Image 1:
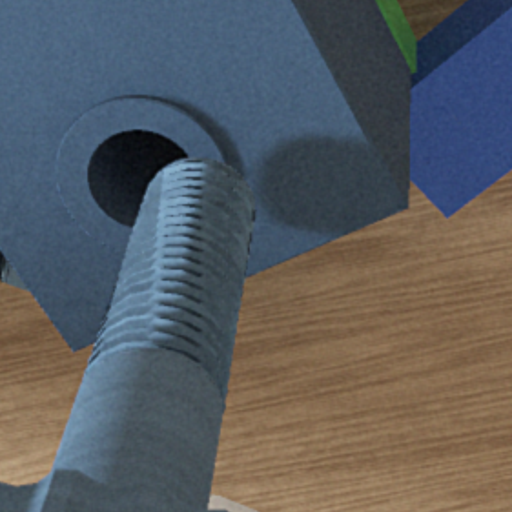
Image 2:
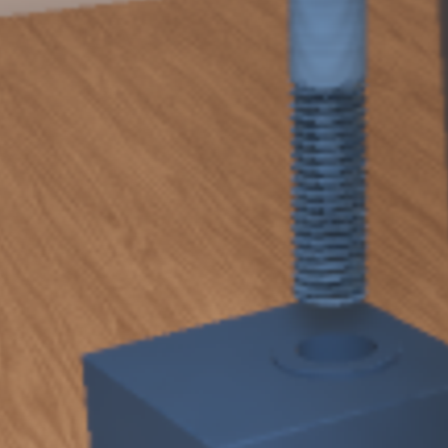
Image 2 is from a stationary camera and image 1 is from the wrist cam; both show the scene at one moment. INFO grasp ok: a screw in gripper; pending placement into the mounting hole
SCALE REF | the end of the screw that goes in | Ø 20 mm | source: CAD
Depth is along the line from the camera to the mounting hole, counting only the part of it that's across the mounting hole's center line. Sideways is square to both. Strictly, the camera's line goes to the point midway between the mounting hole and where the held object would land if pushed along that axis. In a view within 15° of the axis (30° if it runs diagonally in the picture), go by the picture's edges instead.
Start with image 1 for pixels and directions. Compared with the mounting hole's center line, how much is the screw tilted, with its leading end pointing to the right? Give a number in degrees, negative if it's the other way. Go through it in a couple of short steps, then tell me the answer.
Leading end at (201, 203)
50 mm back along its center line: (158, 375)
If it were straight, that would be at (140, 363)
The difference has a component of 22.0 px to the right
At about 7.24 px/mm, that's 22.0 / 7.24 = 3.0 mm
Its tail end leans asin(3.0 / 50) = 3° that way, so its leading end points to the left
Answer: -3
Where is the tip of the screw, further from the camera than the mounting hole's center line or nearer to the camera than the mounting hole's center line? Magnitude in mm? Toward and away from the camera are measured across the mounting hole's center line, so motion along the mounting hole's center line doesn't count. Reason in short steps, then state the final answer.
Image 1: leading end at (201, 203), mounting hole at (142, 180)
Image 2: leading end at (329, 295), mounting hole at (335, 348)
Let g be the gap along the axis, d the offset away from image 1's camera, and s the offset to the right in image 1
s ≈ 11.3 mm
In image 1 it looks -0.9 mm out along the axis: 0.47 g + 0.88 d - 0.05 s = -0.9
In image 2 it looks 13.7 mm out along the axis: 0.93 g - 0.14 d + 0.34 s = 13.7
Solving: g = 9.8 mm, d = -5.6 mm
Answer: 5.6 mm nearer
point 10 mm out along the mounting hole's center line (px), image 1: (130, 204)
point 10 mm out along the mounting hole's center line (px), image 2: (334, 311)
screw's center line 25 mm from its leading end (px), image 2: (329, 201)
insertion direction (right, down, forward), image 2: [0.08, 0.93, 0.35]
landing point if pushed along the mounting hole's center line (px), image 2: (331, 330)
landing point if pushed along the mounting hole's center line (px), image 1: (210, 180)
